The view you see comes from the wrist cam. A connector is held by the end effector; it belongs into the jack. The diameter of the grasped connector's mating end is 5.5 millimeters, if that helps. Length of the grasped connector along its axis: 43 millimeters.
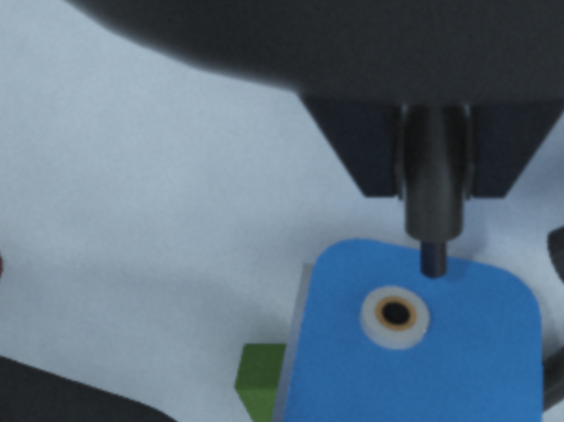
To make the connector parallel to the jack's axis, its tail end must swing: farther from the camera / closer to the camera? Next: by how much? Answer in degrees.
12.9° closer
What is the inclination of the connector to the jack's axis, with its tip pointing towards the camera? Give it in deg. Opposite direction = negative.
+12.9
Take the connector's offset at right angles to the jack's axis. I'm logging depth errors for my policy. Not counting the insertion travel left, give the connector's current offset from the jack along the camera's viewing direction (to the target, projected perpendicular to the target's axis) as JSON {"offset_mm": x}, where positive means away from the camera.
{"offset_mm": 6.6}
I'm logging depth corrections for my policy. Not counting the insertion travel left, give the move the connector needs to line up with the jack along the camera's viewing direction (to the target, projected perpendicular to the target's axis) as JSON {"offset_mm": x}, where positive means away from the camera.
{"offset_mm": -6.6}
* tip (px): [433, 273]
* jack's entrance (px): [395, 313]
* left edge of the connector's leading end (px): [424, 272]
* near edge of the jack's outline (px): [391, 324]
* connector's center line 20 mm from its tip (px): [434, 187]
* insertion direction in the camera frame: [-0.25, 0.65, 0.71]
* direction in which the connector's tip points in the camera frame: [-0.02, 0.85, 0.52]
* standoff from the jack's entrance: 8.2 mm
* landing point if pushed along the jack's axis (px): [424, 297]
